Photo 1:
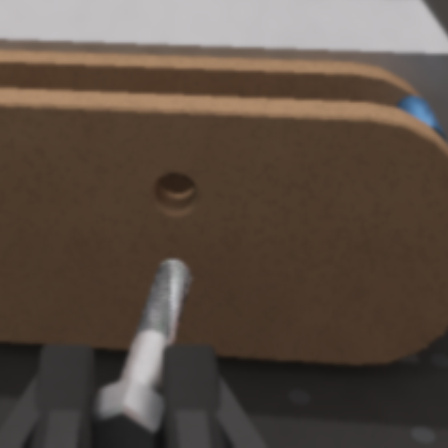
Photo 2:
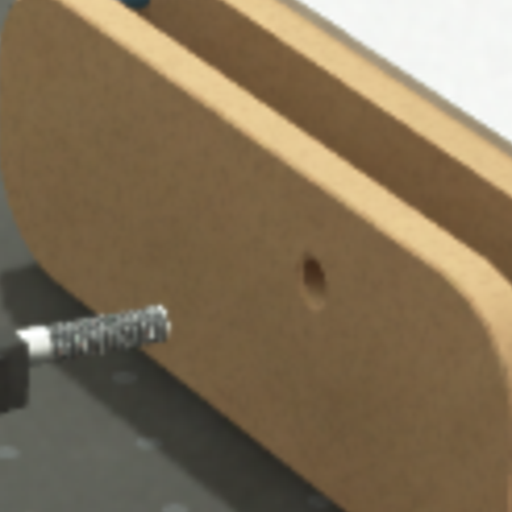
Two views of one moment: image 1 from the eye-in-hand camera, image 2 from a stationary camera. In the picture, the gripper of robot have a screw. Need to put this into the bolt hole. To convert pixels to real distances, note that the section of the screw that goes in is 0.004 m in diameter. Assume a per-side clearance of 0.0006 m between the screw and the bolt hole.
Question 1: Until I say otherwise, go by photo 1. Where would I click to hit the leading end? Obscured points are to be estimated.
(174, 274)
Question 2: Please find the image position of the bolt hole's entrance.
(174, 194)
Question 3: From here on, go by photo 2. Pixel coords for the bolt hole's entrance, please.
(311, 281)
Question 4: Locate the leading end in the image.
(161, 323)
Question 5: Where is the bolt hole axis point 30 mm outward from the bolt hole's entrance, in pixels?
(64, 342)
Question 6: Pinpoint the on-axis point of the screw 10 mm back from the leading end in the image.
(73, 339)
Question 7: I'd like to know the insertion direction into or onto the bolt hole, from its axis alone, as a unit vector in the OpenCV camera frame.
[0.91, -0.24, 0.34]
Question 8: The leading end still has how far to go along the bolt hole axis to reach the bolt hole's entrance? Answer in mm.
19 mm
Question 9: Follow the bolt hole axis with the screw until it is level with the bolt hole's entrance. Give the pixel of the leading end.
(315, 285)
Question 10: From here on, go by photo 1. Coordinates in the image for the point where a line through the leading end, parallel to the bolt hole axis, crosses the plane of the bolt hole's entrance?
(182, 195)
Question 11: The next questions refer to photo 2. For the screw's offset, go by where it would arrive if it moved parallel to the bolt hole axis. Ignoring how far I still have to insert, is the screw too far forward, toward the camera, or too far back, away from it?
It's too far forward.
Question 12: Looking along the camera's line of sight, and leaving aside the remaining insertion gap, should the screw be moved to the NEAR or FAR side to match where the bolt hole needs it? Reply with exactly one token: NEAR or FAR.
FAR
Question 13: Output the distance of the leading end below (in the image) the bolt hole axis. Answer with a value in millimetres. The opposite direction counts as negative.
1
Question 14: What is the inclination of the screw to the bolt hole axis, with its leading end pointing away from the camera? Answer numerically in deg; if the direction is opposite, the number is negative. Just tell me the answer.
-6
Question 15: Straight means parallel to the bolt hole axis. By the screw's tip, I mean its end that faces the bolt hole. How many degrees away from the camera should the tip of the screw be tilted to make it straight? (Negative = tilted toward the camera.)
6°
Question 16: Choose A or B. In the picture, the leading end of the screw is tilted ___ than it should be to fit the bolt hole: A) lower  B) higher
A
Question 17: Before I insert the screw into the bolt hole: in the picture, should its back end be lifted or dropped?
Dropped
